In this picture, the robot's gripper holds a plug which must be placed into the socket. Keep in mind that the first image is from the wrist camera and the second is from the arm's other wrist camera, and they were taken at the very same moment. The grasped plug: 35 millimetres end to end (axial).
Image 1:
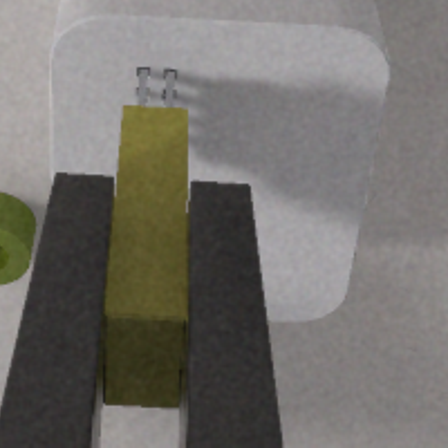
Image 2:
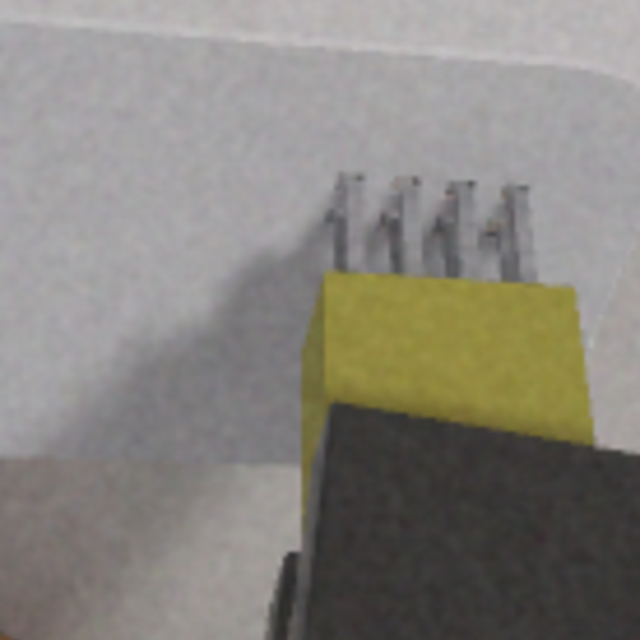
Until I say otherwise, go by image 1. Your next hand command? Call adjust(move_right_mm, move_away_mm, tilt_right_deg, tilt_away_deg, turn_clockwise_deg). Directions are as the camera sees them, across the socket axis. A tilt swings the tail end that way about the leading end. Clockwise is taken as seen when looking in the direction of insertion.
adjust(0.0, 0.2, 0, 0, 0)
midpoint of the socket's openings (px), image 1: (155, 103)
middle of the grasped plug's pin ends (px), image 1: (155, 103)
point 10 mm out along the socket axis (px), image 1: (152, 164)
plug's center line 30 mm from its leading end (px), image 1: (145, 319)
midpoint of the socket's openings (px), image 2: (426, 206)
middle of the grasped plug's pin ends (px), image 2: (430, 208)
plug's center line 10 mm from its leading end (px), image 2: (439, 352)
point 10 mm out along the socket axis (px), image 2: (436, 349)
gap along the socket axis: 0.2 mm
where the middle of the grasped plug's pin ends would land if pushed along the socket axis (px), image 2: (430, 206)
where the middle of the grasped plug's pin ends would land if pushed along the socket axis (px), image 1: (155, 102)
